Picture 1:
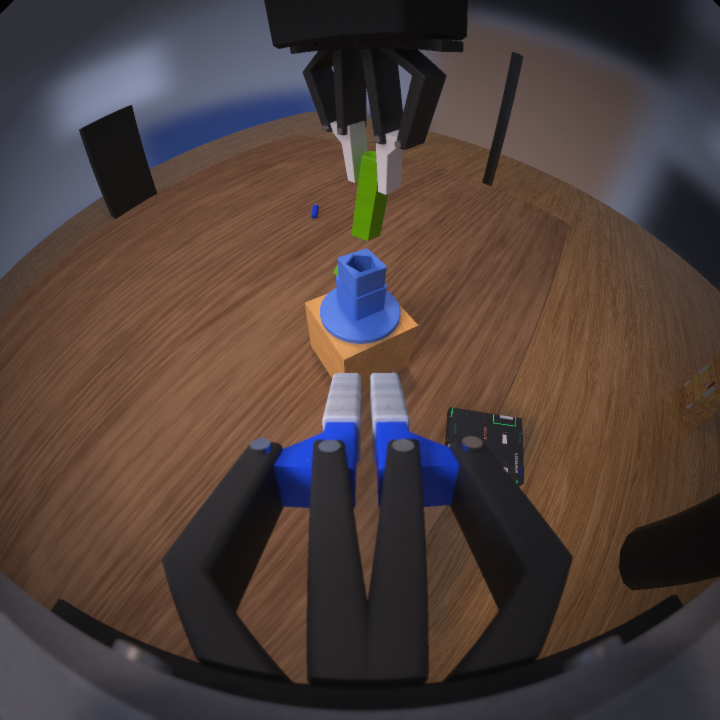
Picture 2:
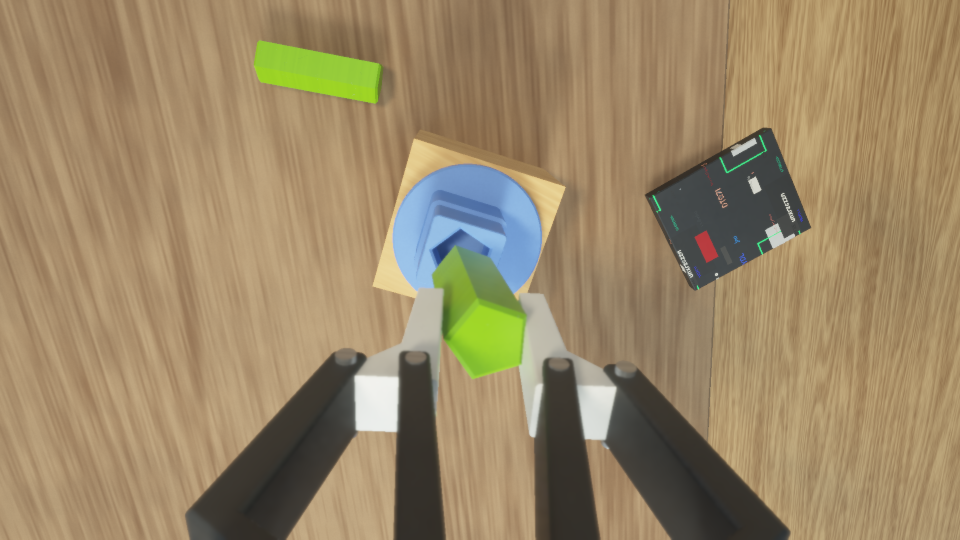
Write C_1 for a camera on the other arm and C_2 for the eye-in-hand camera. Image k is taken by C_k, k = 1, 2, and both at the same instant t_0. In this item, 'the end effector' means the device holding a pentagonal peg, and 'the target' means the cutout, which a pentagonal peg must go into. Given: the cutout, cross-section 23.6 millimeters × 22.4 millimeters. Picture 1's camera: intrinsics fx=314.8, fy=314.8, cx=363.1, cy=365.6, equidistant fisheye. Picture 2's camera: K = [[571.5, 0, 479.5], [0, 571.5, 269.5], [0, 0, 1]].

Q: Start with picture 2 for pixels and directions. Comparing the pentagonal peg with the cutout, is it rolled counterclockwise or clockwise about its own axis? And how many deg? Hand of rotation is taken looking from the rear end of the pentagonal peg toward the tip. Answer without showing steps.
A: 14 degrees counterclockwise

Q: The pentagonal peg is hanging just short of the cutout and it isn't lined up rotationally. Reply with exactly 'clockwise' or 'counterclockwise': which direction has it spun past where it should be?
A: counterclockwise

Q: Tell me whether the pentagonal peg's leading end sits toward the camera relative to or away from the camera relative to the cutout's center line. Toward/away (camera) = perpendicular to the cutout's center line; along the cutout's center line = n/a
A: toward

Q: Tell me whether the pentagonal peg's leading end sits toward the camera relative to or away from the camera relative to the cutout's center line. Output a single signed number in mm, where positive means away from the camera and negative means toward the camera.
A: -1.9

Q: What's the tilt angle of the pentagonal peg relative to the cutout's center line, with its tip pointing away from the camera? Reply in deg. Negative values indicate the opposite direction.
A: +2

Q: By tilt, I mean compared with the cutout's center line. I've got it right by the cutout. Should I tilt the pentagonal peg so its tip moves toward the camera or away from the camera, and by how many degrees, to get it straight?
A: Tip toward the camera, 2°

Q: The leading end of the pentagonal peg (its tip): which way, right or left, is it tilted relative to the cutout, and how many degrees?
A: Left, 4°

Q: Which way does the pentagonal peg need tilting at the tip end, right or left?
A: Right
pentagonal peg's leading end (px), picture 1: (364, 234)
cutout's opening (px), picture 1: (362, 261)
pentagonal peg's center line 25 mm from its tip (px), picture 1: (369, 205)
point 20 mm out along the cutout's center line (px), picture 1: (362, 241)
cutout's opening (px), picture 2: (461, 258)
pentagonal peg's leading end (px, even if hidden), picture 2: (463, 274)
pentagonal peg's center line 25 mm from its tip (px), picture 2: (471, 294)
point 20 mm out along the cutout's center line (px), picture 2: (462, 273)
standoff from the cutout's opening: 26.4 mm
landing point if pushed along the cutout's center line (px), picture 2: (461, 254)
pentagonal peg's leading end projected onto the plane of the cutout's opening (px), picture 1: (363, 261)
